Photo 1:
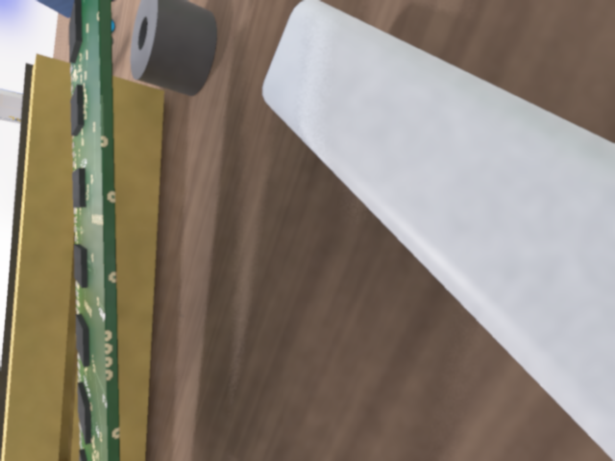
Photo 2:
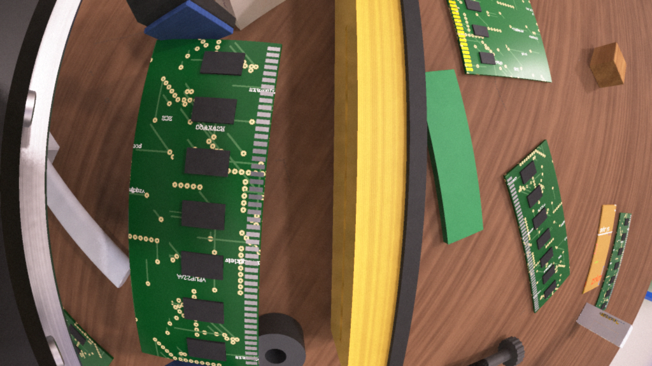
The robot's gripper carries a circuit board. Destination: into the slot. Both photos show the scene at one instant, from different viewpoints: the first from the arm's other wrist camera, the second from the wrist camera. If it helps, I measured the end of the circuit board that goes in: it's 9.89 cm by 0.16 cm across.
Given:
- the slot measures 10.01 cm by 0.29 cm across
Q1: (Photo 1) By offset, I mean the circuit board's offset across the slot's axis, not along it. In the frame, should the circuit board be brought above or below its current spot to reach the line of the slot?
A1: Below
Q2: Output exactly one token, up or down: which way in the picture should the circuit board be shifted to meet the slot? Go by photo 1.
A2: down
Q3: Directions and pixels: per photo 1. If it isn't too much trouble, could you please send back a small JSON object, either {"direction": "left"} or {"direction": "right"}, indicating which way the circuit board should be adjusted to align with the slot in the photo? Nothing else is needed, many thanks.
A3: {"direction": "right"}
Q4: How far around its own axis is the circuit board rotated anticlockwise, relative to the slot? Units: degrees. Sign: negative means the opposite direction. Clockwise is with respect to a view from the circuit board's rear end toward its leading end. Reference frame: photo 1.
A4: +5
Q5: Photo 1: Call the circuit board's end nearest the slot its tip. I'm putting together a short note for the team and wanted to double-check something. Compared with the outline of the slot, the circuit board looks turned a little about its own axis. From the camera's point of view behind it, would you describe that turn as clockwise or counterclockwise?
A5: Counterclockwise
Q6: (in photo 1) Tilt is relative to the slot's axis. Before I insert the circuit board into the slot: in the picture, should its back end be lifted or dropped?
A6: Lifted
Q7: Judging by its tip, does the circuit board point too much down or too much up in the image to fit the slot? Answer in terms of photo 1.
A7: up
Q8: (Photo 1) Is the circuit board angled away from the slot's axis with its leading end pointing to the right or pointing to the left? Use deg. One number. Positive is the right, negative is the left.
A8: +3
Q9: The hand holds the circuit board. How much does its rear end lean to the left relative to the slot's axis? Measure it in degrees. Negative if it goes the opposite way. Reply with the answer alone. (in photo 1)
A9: +3
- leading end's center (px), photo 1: x=79, y=258
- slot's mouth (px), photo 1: x=77, y=278
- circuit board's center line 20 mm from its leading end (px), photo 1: x=91, y=269
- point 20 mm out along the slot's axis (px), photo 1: x=90, y=283
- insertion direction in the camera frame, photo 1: [-0.63, 0.04, 0.77]
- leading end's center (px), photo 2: x=262, y=217
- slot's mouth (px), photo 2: x=345, y=194
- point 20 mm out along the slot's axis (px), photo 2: x=273, y=194
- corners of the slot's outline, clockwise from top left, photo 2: x=347, y=28, x=341, y=340, x=339, y=335, x=345, y=32
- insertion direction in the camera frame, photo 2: [0.99, 0.00, 0.14]
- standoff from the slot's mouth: 22.9 mm
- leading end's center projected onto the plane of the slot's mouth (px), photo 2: x=347, y=216
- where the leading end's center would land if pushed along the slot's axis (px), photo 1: x=65, y=257
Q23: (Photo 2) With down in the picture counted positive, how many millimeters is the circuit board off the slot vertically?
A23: 6.2 mm
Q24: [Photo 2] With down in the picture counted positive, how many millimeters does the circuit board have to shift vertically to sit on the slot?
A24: -6.2 mm
